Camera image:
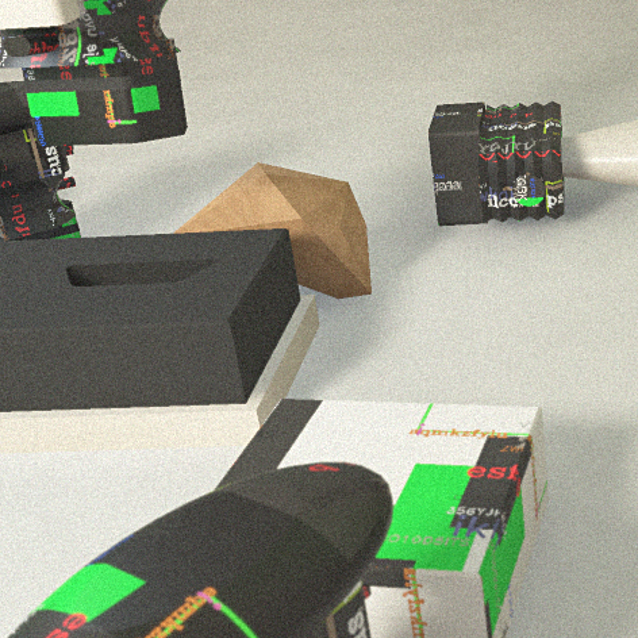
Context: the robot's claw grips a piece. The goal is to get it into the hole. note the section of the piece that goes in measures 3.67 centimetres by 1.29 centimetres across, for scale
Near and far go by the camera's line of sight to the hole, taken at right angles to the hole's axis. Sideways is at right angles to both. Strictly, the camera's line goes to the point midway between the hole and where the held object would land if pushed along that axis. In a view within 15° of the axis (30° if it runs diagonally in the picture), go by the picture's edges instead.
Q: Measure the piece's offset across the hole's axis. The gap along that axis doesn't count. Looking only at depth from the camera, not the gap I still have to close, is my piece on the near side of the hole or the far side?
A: It's on the far side.
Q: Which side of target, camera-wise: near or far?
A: Far.
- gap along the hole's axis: 31 mm
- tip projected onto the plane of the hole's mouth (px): (133, 269)
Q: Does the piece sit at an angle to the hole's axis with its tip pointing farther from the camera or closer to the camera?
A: closer
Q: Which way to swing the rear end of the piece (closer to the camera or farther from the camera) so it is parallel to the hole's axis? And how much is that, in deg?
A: 8° closer
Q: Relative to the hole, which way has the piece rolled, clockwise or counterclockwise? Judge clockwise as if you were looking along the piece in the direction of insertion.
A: clockwise
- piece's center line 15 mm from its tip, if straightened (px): (85, 73)
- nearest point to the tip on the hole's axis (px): (102, 143)
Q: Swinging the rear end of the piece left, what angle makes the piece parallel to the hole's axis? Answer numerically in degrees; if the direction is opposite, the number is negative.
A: 3
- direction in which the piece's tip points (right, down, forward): [0.06, 0.94, 0.35]
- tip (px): (101, 140)
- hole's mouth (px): (134, 273)
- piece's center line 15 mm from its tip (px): (89, 71)
